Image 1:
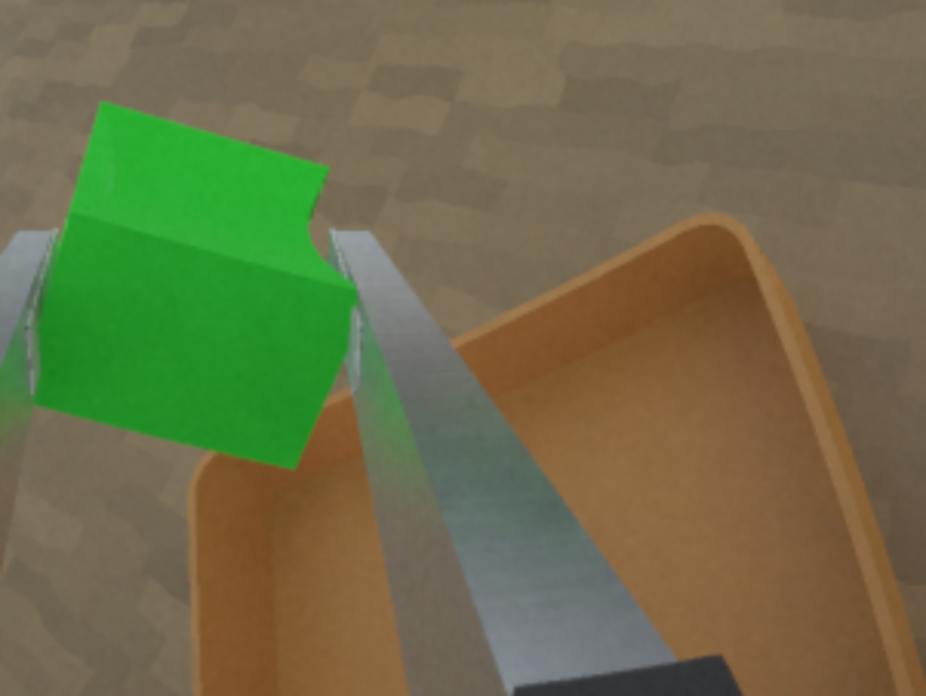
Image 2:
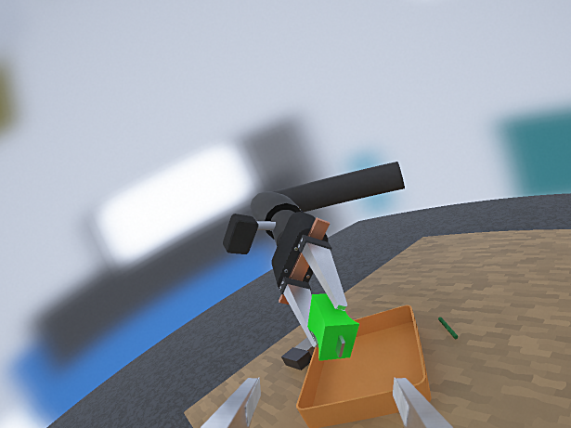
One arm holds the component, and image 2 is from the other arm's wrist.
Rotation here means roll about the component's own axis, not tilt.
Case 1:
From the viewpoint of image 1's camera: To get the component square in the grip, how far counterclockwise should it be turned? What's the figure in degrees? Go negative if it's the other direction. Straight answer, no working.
17
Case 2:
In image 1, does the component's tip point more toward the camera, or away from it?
Away
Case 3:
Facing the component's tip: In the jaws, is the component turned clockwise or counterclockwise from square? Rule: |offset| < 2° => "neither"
Counterclockwise
